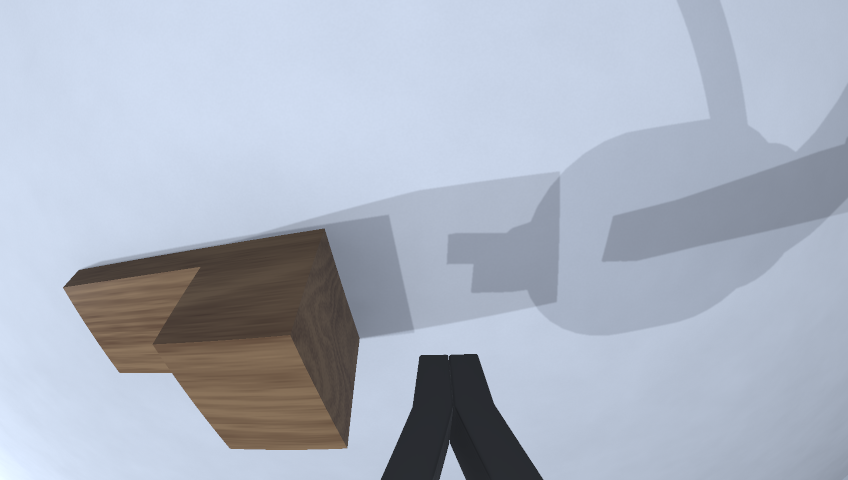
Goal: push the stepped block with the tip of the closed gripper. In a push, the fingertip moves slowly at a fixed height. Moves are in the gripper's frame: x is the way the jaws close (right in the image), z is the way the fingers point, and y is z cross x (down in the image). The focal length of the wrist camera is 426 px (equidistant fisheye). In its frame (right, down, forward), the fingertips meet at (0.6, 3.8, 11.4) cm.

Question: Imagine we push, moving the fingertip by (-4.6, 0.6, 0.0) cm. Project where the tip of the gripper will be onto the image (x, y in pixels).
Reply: (290, 389)

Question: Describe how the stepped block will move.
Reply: It slides along with almost no turn.
